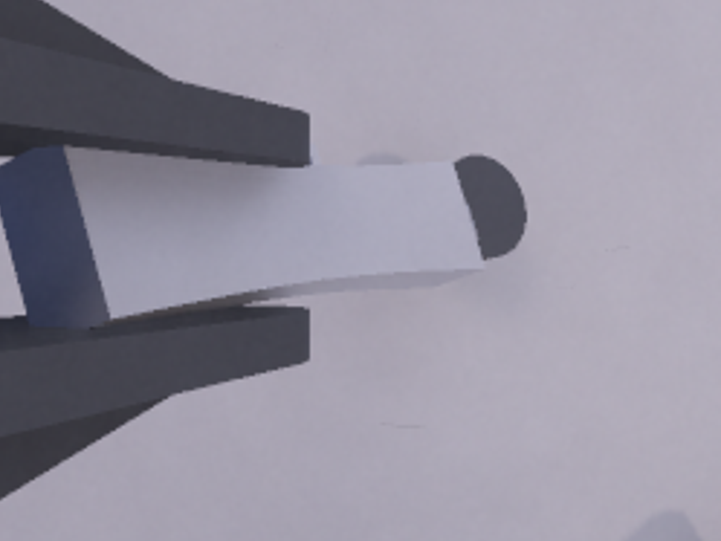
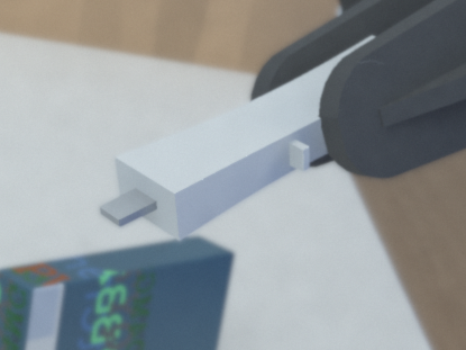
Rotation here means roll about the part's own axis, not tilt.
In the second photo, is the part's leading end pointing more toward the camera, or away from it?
toward
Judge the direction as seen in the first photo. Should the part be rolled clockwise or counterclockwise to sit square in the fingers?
clockwise
